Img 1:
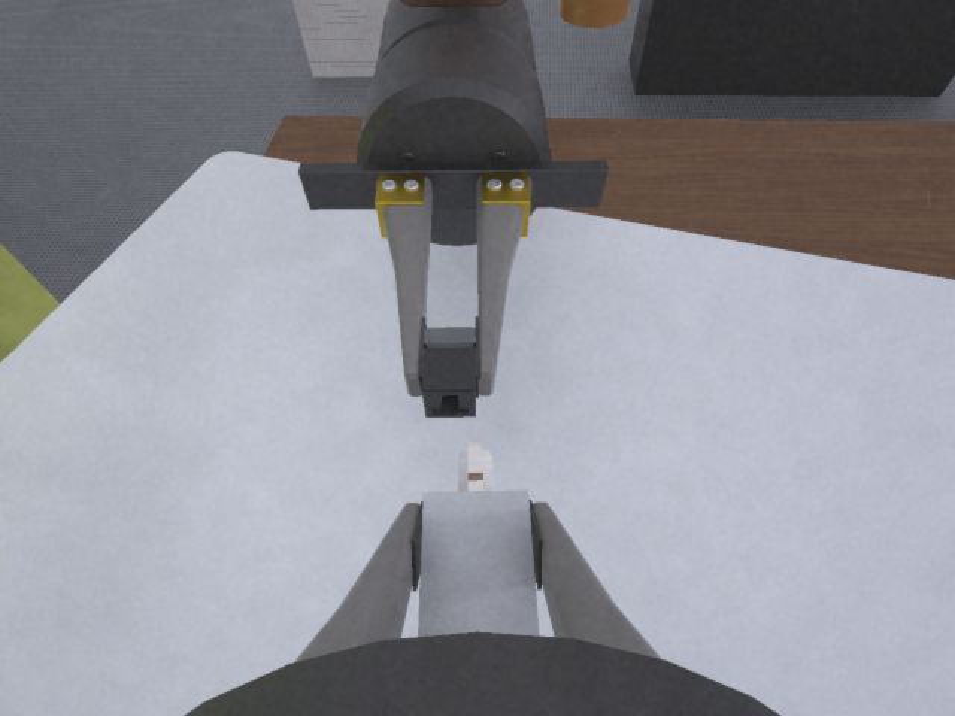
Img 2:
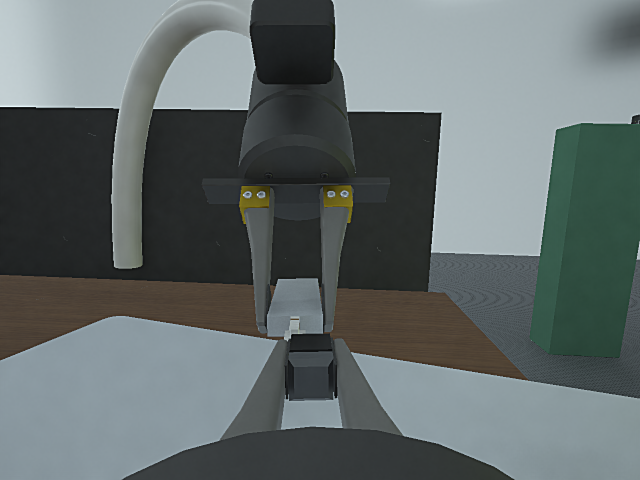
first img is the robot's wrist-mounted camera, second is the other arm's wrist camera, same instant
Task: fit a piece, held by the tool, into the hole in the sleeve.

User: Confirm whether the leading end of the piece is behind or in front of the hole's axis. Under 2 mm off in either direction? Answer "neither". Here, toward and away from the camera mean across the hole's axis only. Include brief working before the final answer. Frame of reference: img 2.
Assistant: Img 2: tip at (294, 337), hole at (310, 351)
Img 1: tip at (475, 448), hole at (449, 405)
Let g be the gap along the axis, d the offset away from img 2's camera, and s the offset to the right in img 2
s ≈ -7.1 mm
In img 2 it looks 5.7 mm out along the axis: 0.42 g - 0.91 d - 0.05 s = 5.7
In img 1 it looks 11.6 mm out along the axis: 0.86 g + 0.5 d + 0.06 s = 11.6
Solving: g = 13.7 mm, d = 0.5 mm
Final answer: neither

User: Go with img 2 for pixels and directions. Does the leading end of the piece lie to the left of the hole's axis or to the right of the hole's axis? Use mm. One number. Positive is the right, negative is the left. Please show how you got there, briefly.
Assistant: Tip at (294, 337), hole at (310, 351)
Gap along the axis ≈ 13.7 mm
Pushed straight in, it lands at (292, 351)
Its miss has a component of 17.8 px to the left
Scale that way ≈ 2.53 px/mm
Offset = 17.8 / 2.53 = 7.0 mm
Final answer: -7.0

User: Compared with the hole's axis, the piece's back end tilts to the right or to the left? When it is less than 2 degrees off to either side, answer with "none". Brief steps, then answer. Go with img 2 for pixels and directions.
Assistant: Tip at (294, 337)
50 mm back along its center line: (296, 302)
If it were straight, that would be at (297, 303)
The difference has a component of 0.9 px to the left
At about 1.76 px/mm, that's 0.9 / 1.76 = 0.5 mm
Its back end leans asin(0.5 / 50) = 1° that way, so its tip points to the right
Final answer: none
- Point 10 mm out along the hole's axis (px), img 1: (449, 436)
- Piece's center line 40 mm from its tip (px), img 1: (478, 606)
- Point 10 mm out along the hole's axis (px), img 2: (310, 341)
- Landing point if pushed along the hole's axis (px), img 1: (474, 405)
